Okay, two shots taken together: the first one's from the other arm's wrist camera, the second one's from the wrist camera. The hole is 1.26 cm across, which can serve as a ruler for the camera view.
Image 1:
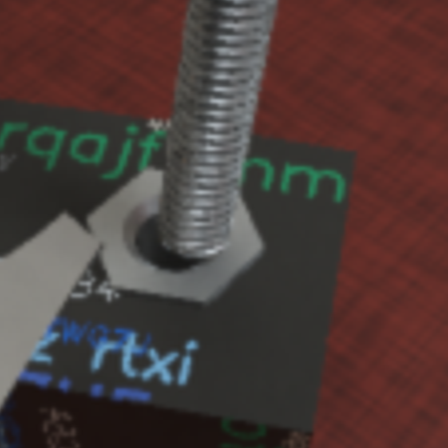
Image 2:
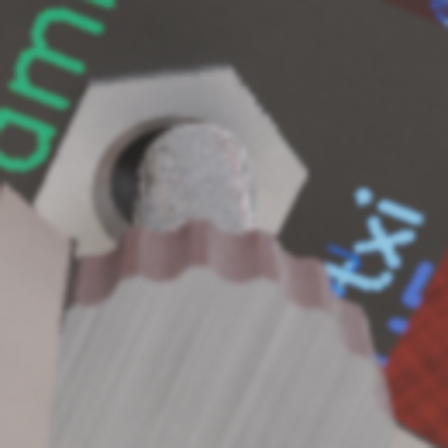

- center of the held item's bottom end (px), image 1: [192, 232]
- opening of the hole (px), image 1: [174, 231]
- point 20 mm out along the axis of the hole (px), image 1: [175, 146]
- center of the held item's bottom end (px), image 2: [196, 176]
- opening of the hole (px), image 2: [170, 190]
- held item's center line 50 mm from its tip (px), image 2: [196, 337]
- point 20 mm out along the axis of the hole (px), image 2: [188, 270]
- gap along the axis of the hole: 0.22 cm
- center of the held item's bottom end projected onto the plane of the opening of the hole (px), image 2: [194, 168]
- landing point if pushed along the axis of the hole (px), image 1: [192, 241]
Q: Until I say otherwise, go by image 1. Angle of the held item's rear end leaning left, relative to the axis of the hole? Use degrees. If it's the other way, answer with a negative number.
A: -6
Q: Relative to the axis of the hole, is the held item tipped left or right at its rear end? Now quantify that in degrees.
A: right, 6 degrees
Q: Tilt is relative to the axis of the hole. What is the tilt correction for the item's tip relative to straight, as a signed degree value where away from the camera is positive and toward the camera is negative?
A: +7°
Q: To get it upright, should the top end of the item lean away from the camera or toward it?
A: toward
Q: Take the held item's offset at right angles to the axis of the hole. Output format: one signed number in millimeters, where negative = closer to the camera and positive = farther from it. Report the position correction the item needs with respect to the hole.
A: 1.8
